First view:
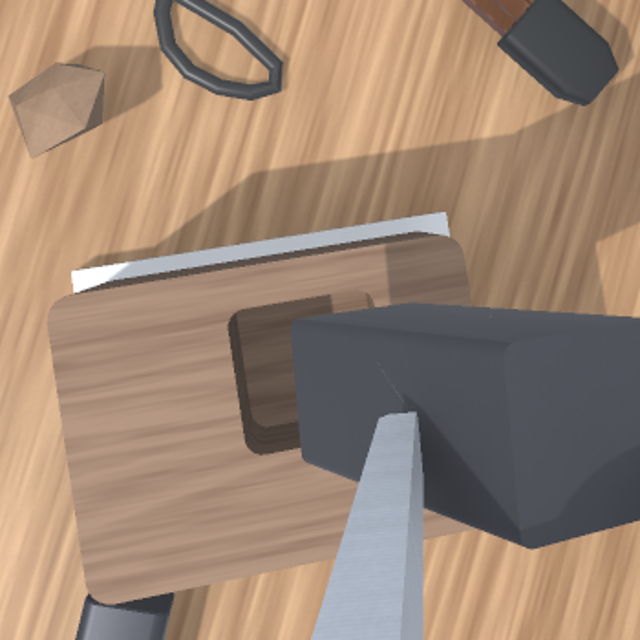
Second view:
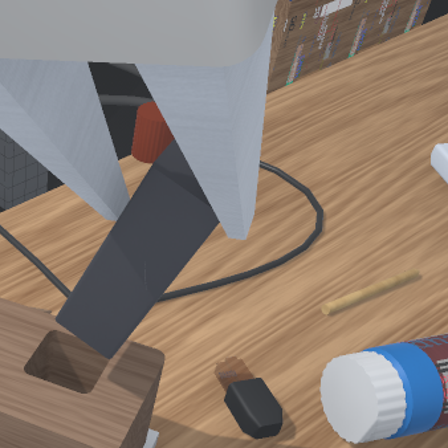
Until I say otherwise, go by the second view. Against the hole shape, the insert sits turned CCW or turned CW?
CW
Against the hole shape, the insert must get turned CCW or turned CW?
CCW
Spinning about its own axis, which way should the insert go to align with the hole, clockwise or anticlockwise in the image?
It should go anticlockwise.
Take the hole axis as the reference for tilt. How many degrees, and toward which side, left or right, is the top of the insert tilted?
19.2 degrees, right
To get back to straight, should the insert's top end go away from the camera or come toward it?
Away
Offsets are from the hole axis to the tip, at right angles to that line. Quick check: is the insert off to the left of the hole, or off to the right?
It's off to the right.
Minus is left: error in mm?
7.9 mm
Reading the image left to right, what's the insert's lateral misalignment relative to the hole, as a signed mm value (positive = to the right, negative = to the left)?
+7.9 mm
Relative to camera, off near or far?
Near
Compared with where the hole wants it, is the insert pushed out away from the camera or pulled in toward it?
Pulled in
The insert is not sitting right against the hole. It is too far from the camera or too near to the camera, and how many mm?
Too near to the camera, by 2.7 mm.
